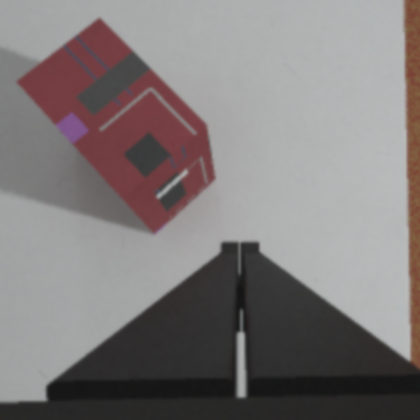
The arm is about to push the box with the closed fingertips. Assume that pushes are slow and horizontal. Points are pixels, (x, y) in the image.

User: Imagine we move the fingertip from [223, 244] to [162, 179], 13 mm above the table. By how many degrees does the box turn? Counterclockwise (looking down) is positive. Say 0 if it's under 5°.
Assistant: 0
